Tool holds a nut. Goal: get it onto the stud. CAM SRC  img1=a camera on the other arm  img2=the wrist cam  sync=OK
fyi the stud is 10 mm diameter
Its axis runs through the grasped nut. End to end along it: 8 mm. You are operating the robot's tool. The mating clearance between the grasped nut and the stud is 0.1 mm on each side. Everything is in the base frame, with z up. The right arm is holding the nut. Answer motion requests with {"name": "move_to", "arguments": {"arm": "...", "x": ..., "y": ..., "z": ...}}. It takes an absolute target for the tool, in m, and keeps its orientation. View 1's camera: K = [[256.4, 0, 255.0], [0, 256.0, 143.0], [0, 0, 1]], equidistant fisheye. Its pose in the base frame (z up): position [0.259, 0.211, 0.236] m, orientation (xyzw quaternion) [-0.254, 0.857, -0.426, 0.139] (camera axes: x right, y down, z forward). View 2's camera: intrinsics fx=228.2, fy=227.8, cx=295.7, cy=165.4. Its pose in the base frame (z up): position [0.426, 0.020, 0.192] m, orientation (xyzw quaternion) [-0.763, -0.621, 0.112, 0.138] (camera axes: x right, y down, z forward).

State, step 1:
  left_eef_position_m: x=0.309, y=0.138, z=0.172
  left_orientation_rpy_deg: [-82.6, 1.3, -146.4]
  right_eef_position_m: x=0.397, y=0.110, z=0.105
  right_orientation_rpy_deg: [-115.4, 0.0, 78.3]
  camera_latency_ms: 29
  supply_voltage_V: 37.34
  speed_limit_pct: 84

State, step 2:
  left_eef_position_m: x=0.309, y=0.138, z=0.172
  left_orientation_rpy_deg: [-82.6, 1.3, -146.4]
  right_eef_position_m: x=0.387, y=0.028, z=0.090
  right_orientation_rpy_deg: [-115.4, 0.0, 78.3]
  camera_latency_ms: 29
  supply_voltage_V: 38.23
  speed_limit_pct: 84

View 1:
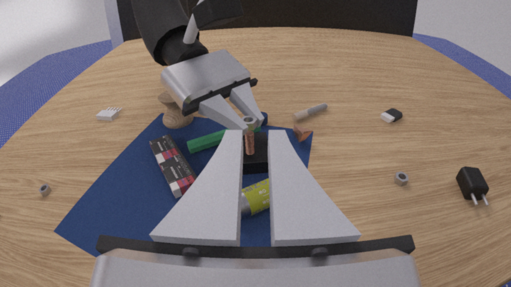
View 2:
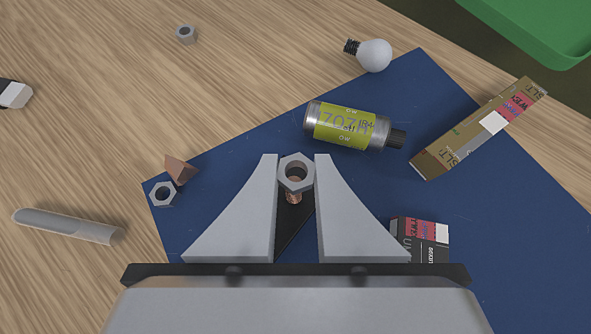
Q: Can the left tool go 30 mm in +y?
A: {"name": "move_to", "arguments": {"arm": "left", "x": 0.309, "y": 0.168, "z": 0.172}}
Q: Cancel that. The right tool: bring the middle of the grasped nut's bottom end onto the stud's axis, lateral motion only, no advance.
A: {"name": "move_to", "arguments": {"arm": "right", "x": 0.388, "y": 0.026, "z": 0.090}}
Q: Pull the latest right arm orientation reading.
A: [-115.4, 0.0, 78.3]
